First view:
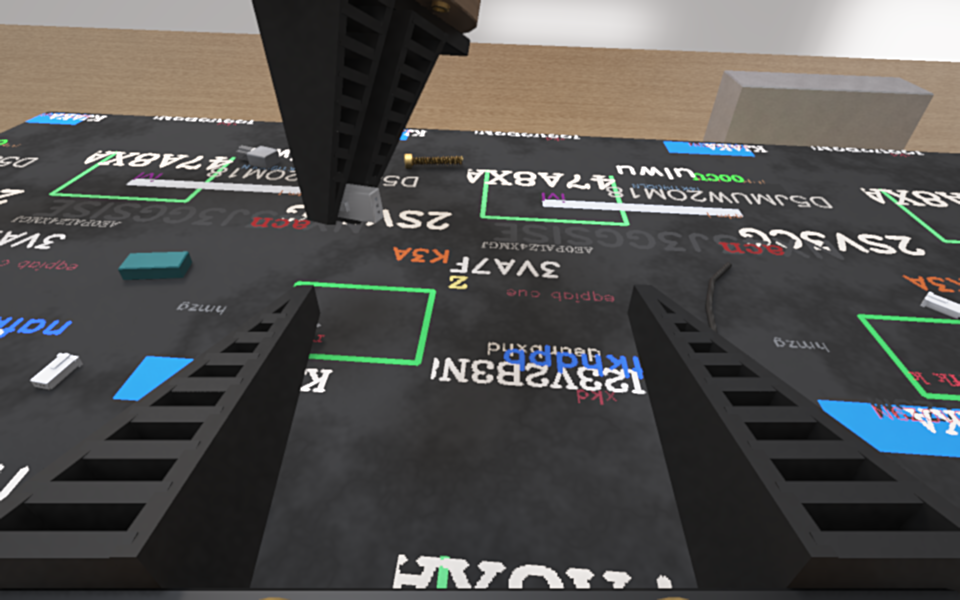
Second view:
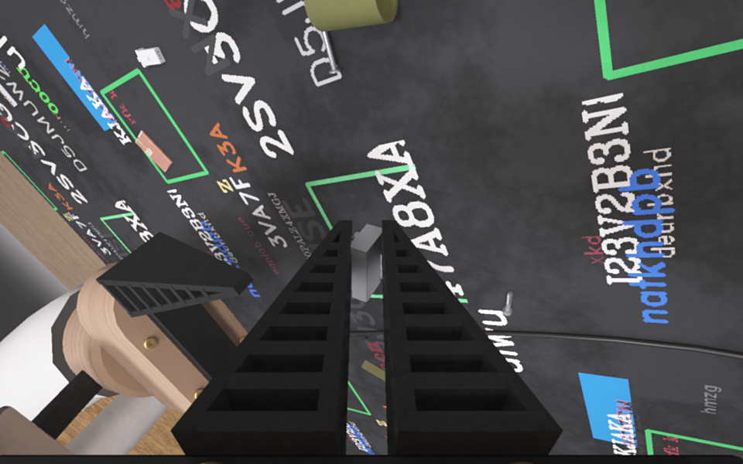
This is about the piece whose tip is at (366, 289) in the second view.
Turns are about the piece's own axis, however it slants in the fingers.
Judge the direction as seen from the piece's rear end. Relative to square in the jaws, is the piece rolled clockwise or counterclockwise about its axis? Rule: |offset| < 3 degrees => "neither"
Clockwise
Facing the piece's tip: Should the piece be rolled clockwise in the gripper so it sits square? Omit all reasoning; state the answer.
Yes
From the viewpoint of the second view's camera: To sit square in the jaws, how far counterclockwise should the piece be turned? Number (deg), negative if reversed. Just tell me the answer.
+26
